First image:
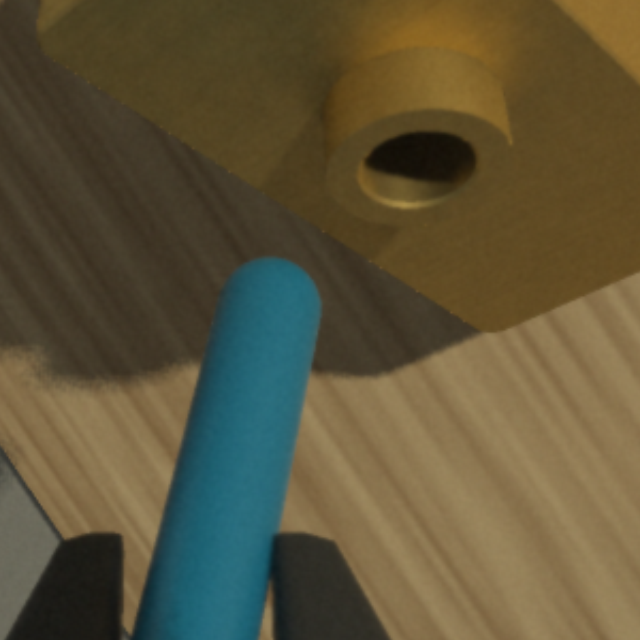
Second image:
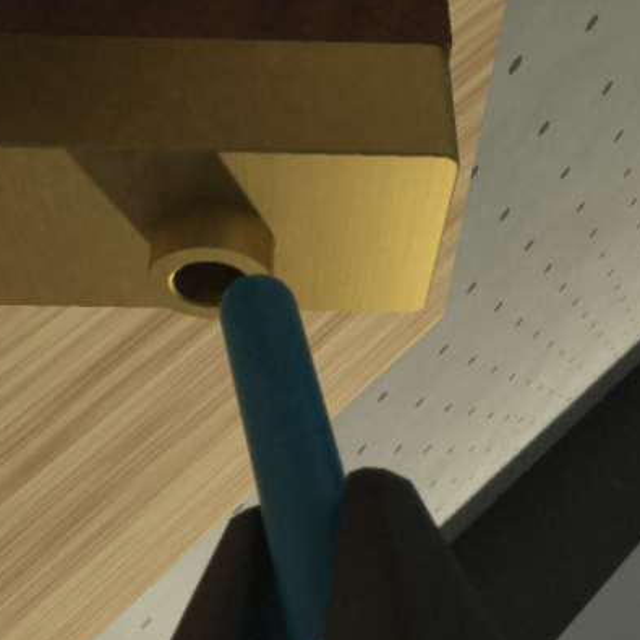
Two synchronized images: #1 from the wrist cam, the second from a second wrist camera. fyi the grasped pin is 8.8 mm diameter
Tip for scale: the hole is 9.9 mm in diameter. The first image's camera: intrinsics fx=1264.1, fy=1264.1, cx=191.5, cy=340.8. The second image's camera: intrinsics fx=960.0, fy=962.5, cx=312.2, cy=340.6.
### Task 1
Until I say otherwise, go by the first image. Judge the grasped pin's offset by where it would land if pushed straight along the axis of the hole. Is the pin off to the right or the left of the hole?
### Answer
It's off to the left.
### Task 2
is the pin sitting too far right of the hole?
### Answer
no
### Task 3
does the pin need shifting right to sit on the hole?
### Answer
yes
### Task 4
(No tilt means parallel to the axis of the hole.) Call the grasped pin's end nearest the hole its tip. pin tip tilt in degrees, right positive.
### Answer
11
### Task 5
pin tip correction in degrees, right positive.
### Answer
-11
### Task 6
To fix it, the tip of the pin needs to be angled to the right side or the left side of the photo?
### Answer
It needs to be angled to the left side.
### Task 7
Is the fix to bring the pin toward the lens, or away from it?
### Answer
Toward the lens, 2.4 mm.
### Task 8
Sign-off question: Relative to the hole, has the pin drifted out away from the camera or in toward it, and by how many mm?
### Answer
Out away from the camera, 2.4 mm
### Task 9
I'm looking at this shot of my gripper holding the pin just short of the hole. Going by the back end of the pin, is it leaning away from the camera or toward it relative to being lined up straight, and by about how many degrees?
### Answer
Toward the camera, 8°
